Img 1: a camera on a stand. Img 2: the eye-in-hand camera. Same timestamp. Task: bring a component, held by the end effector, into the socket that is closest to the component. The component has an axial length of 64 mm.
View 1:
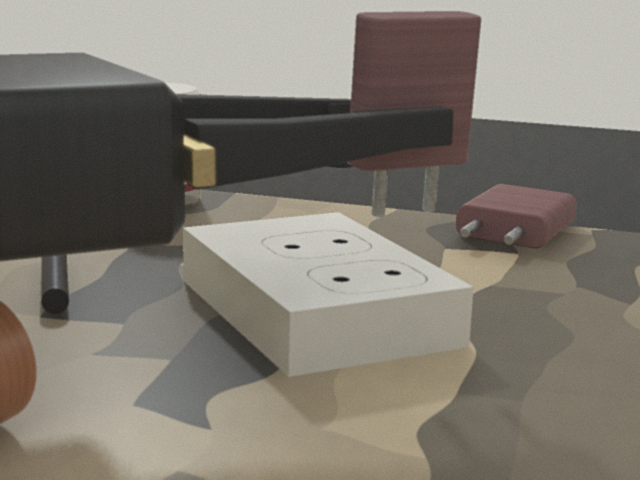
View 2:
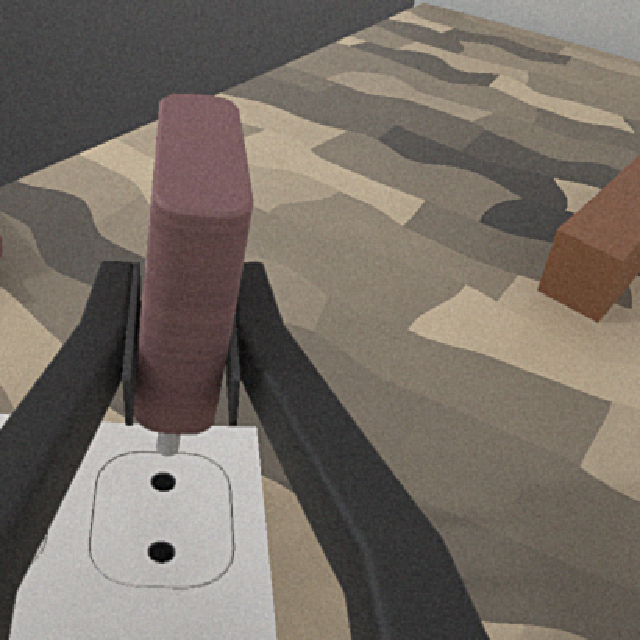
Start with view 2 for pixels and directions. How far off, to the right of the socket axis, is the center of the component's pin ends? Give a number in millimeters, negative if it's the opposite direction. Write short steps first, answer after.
Leading end at (167, 415), socket at (162, 515)
Gap along the axis ≈ 20.2 mm
Pushed straight in, it lands at (165, 472)
Its miss has a component of 1.2 px right
Scale that way ≈ 4.62 px/mm
Offset = 1.2 / 4.62 = 0.3 mm
=> +0.3

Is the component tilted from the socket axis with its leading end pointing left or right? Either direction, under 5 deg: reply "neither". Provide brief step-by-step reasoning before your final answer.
Leading end at (167, 415)
50 mm back along its center line: (192, 217)
If it were straight, that would be at (176, 216)
The difference has a component of 16.0 px right
At about 5.96 px/mm, that's 16.0 / 5.96 = 2.7 mm
Its tail end leans asin(2.7 / 50) = 3° that way, so its leading end points left
=> neither

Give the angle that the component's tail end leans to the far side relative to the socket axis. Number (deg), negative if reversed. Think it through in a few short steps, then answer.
If it were straight, the component would be seen about 42° from end-on
It's seen about 42° from end-on
Its tail end leans 42 - 42 = 0°
=> 0

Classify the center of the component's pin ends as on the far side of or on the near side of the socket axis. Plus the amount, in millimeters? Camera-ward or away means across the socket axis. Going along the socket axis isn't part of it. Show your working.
View 2: leading end at (167, 415), socket at (162, 515)
View 1: leading end at (403, 213), socket at (367, 276)
Let g be the gap along the axis, d the offset away from view 2's camera, and s the offset to the right in view 2
s ≈ 0.2 mm
In view 2 it looks 21.5 mm out along the axis: 0.56 g + 0.83 d = 21.5
In view 1 it looks 21.0 mm out along the axis: 0.95 g + 0.15 d - 0.28 s = 21.0
Solving: g = 20.2 mm, d = 12.3 mm
=> 12.3 mm to the far side

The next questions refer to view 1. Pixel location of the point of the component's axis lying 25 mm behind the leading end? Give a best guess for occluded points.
(409, 138)

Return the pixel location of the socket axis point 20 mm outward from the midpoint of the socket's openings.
(369, 217)

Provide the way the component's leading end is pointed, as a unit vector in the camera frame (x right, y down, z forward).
[-0.05, 0.94, 0.33]

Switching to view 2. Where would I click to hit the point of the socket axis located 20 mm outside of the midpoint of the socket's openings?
(164, 461)

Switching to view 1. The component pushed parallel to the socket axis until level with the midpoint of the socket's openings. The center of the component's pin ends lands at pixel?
(400, 272)
